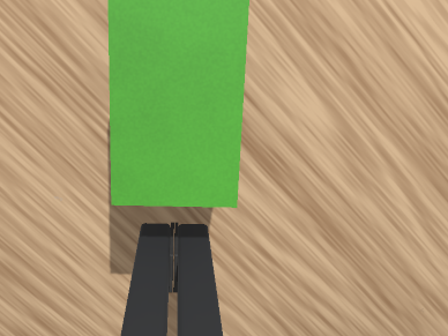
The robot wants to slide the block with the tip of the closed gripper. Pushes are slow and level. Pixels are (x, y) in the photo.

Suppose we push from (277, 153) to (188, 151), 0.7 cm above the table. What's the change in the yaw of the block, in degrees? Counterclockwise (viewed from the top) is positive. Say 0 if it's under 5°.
-32
